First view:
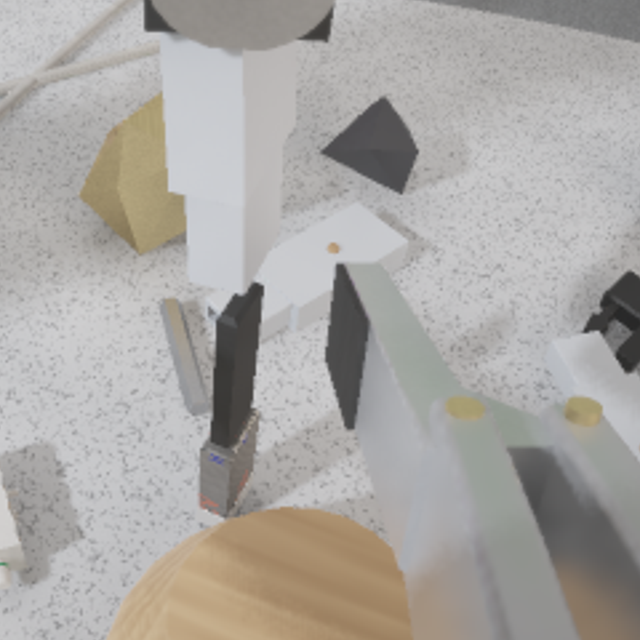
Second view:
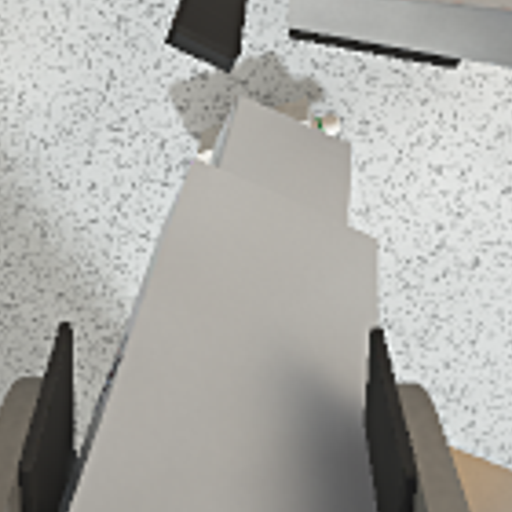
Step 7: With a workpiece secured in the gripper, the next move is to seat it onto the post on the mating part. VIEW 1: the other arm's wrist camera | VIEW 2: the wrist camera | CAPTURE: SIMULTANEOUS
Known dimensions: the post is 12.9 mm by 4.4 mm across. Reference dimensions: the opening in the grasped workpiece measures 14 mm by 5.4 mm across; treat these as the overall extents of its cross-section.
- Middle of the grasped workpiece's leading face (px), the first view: [236, 256]
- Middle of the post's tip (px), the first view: [241, 298]
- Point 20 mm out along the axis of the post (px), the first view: [246, 221]
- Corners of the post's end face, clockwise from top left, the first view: [247, 279], [257, 282], [234, 318], [224, 314]
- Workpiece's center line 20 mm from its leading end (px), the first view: [235, 150]
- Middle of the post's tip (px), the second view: [201, 51]
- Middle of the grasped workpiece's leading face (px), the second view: [283, 143]
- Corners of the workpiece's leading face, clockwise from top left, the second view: [238, 92], [354, 143], [327, 193], [214, 143]
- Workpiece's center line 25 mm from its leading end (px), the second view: [261, 265]
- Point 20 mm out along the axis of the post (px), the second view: [187, 107]
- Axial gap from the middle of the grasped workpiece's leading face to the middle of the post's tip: 25.2 mm
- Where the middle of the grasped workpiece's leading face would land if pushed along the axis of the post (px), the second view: [284, 66]
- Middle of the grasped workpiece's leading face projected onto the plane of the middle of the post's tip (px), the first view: [229, 356]
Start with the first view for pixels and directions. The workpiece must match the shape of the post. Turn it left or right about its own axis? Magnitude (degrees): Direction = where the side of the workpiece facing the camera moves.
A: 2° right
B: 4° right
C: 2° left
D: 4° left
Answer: D
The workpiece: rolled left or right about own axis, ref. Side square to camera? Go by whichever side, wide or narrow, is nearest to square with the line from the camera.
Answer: Left
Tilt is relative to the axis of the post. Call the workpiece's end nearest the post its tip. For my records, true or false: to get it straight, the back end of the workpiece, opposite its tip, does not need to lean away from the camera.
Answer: True
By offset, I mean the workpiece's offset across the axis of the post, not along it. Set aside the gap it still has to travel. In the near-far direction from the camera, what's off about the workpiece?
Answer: It's too near the camera.
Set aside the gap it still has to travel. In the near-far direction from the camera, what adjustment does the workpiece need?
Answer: Move it farther from the camera.
